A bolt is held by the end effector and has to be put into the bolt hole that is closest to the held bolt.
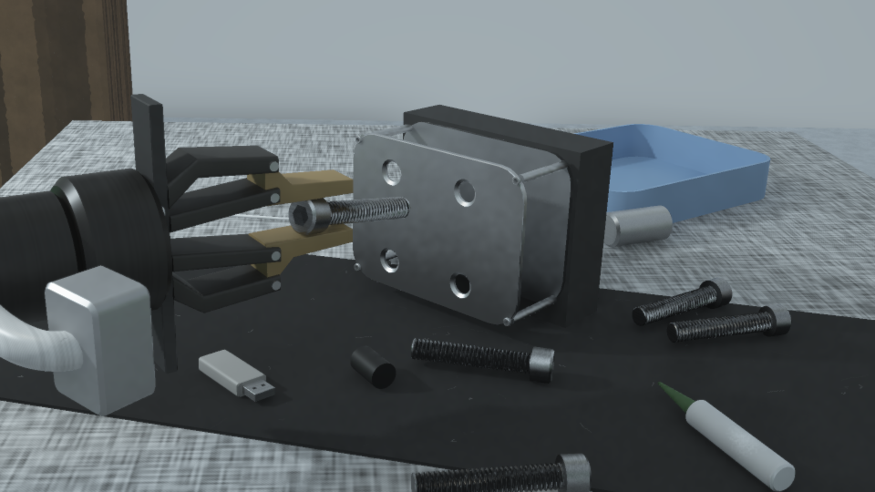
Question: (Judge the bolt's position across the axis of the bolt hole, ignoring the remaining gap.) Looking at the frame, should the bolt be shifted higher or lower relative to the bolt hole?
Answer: Lower
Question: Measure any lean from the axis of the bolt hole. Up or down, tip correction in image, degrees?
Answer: Up 8.2°
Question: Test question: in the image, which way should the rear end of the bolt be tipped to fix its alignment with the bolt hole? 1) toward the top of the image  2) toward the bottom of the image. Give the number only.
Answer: 2
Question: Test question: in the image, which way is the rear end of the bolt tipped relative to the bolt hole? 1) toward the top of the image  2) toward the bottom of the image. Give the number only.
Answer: 1
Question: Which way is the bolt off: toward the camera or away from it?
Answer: Away from the camera, 5.2 mm.
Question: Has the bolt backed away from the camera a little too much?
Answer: Yes
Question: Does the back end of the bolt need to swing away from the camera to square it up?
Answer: Yes
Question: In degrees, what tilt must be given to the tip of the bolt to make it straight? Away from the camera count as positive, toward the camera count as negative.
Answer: -6.1°
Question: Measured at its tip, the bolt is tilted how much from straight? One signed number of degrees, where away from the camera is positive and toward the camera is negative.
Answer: +6.1°
